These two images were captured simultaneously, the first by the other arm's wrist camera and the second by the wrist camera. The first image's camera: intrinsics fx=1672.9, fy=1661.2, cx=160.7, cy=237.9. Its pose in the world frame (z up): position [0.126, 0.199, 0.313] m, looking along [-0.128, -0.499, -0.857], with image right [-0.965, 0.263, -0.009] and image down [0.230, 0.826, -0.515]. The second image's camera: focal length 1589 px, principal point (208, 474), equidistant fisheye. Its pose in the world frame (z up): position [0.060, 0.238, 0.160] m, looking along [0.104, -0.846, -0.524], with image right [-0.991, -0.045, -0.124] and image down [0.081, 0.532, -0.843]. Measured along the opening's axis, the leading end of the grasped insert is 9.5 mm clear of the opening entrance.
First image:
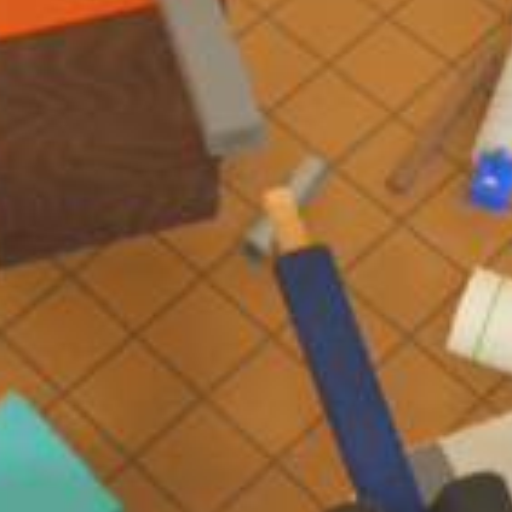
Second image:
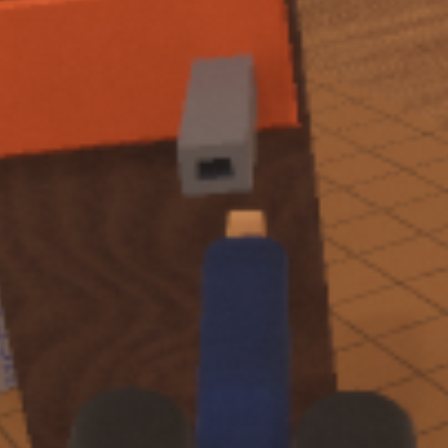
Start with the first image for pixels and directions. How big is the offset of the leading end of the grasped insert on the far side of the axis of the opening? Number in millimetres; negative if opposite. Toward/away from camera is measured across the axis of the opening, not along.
4.0

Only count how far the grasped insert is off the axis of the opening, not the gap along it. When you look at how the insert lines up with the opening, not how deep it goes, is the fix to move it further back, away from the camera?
No

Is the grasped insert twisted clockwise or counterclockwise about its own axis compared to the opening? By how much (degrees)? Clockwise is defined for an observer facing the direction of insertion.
Hard to tell from this view: probably between 10.0 deg clockwise and 20.0 deg counterclockwise. I'd look again from closer, or from another side.

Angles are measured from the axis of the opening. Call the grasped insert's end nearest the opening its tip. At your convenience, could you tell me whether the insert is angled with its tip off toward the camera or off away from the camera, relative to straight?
Toward

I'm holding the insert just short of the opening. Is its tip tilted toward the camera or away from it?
Toward the camera.
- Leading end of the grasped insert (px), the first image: (276, 192)
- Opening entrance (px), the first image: (237, 139)
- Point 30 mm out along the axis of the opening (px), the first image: (293, 296)
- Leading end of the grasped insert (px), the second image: (246, 219)
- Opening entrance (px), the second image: (214, 169)
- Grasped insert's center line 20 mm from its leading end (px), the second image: (245, 300)
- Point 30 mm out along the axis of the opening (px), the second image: (202, 270)
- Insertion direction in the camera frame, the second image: [0.05, -0.53, 0.85]
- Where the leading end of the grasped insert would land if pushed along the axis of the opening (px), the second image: (248, 189)
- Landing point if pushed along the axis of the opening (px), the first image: (258, 145)

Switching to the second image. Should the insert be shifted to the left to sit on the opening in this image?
Yes

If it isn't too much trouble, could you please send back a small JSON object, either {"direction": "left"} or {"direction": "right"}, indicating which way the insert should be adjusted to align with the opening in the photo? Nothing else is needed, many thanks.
{"direction": "left"}
